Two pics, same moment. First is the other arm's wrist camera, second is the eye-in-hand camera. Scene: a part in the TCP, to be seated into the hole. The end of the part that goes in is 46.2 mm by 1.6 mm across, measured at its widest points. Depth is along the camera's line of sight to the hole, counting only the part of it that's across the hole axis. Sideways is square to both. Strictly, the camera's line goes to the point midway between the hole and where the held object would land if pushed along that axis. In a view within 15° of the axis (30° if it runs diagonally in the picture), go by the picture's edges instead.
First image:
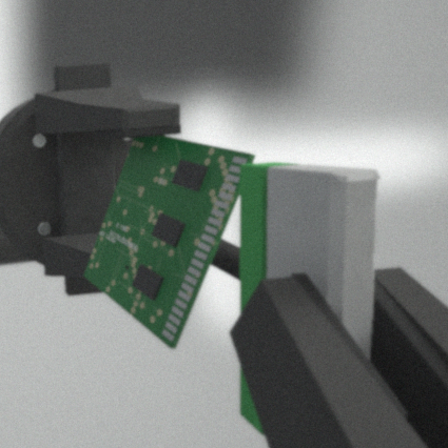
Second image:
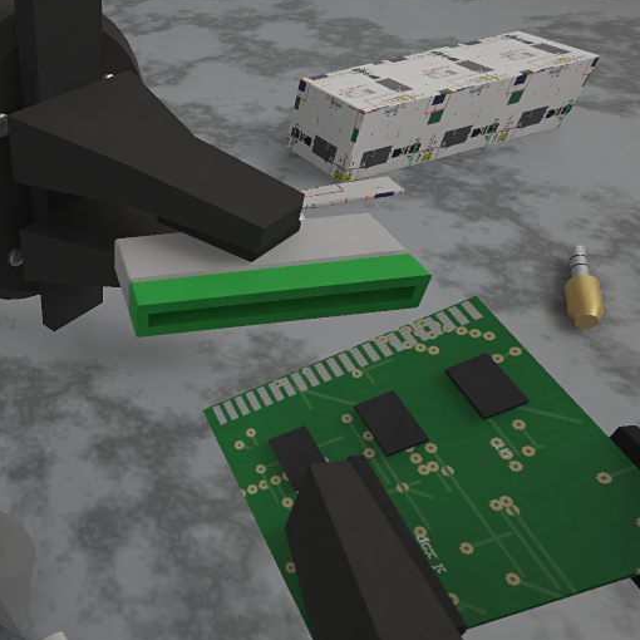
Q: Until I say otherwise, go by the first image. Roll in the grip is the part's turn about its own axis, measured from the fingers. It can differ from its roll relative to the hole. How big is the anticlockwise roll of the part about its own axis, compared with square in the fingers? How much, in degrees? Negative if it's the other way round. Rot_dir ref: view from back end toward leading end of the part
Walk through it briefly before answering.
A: Across its leading end, its midline runs from (173, 347) to (253, 156)
Square in the fingers, that would run from (202, 347) to (222, 152)
So it's rolled about 20° anticlockwise
Answer: 20
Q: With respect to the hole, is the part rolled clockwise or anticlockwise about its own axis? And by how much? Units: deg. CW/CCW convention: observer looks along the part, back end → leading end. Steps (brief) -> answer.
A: Across its leading end, its midline runs from (173, 347) to (253, 156)
Matched to the hole, that would run from (203, 347) to (221, 152)
So it's rolled about 21° anticlockwise
Answer: anticlockwise, 21 degrees
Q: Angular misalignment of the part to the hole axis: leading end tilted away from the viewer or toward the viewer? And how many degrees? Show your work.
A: Leading end at (212, 255)
30 mm back along its center line: (135, 217)
If it were straight, that would be at (155, 230)
The difference has a component of 25.1 px toward the viewer
At about 3.49 px/mm, that's 25.1 / 3.49 = 7.2 mm
Its back end leans asin(7.2 / 30) = 14° that way, so its leading end points away from the viewer
Answer: away, 14 degrees
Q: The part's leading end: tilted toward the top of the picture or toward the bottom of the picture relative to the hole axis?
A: down
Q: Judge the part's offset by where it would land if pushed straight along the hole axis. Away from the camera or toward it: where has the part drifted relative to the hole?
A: Toward it
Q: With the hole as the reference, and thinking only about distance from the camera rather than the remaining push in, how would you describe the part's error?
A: Closer to the camera than the target
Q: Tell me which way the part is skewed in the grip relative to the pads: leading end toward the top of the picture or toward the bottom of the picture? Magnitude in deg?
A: down, 8 degrees
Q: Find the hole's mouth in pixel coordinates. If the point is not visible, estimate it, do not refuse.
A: (257, 293)
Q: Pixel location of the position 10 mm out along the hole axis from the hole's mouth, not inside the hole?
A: (229, 279)
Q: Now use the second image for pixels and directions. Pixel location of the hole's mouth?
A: (281, 306)
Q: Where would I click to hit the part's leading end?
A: (333, 357)
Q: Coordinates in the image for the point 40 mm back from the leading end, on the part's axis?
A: (494, 594)
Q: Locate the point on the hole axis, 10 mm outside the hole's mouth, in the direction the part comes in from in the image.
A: (304, 342)
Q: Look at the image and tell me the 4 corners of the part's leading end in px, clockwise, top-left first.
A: (204, 408), (472, 296), (471, 301), (206, 412)
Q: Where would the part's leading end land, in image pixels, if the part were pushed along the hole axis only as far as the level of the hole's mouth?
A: (306, 318)
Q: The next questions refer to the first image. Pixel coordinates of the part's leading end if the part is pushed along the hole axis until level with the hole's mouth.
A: (241, 268)
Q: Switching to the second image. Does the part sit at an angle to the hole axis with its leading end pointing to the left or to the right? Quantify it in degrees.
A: 0 degrees
